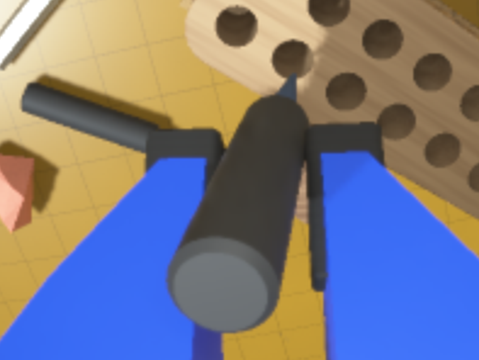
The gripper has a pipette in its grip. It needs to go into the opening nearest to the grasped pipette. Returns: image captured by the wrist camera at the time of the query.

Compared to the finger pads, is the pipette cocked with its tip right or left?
Right

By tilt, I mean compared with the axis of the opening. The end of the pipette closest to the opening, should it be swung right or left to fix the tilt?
It should be swung left.

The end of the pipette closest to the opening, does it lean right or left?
It leans right.

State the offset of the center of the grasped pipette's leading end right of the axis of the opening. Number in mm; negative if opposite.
-1

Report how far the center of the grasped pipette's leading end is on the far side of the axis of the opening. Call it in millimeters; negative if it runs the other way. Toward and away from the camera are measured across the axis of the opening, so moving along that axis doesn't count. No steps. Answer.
0

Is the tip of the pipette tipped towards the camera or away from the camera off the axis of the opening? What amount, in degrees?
6 degrees away

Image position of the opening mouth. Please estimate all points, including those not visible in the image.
(292, 59)

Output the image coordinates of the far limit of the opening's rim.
(296, 79)

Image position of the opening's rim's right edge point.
(313, 55)

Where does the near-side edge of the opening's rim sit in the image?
(288, 39)

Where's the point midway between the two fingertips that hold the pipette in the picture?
(264, 141)

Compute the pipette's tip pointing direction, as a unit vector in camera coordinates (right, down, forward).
[0.08, -0.31, 0.95]

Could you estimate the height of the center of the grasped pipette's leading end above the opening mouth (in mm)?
10

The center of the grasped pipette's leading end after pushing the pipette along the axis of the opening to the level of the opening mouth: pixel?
(290, 61)

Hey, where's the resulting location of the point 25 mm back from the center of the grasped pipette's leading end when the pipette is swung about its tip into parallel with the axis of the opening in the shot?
(303, 123)
